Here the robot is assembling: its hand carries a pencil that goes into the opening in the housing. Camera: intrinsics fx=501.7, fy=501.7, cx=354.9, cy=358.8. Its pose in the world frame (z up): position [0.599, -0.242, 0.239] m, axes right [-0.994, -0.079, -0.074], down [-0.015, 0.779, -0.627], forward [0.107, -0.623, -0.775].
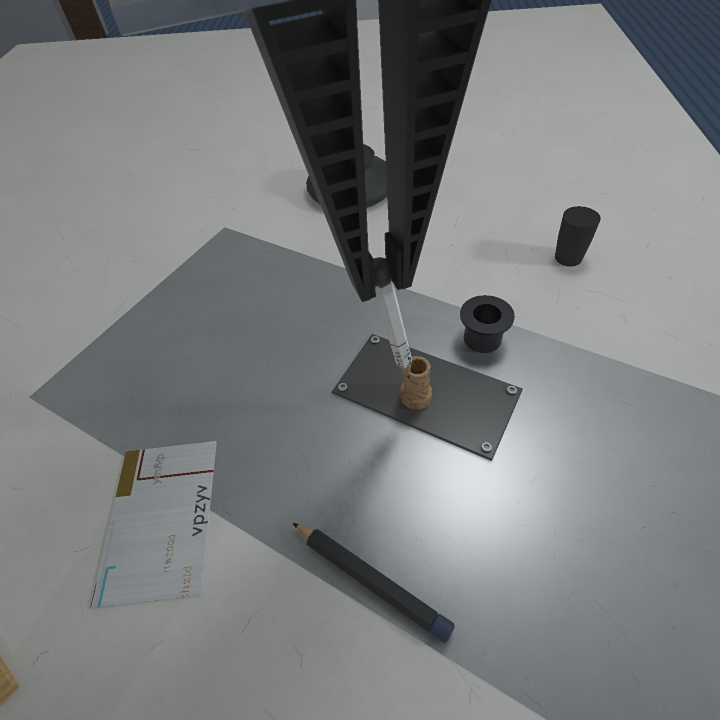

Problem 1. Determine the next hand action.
Tilt the pencil's rear end 8 degrees to the right and 7 degrees further from the camera, pivoting on its leading end. Shift the pencil 4.4 mm to the right and 9.7 mm further from the camera. Then slide it straight in.

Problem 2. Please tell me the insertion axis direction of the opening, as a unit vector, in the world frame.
[0.00, 0.00, -1.00]

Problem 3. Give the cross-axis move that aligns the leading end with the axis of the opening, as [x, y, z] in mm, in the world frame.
[-4.5, -9.6, 0.0]

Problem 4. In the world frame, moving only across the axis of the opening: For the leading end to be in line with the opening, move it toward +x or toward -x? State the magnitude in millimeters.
4.5 mm -x
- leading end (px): (408, 377)
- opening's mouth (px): (417, 365)
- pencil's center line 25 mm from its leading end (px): (402, 353)
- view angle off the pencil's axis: 30 degrees
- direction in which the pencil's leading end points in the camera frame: [0.22, 0.52, 0.82]
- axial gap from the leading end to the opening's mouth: 1.7 mm
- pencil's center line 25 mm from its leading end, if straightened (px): (409, 348)
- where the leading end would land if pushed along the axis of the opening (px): (408, 379)
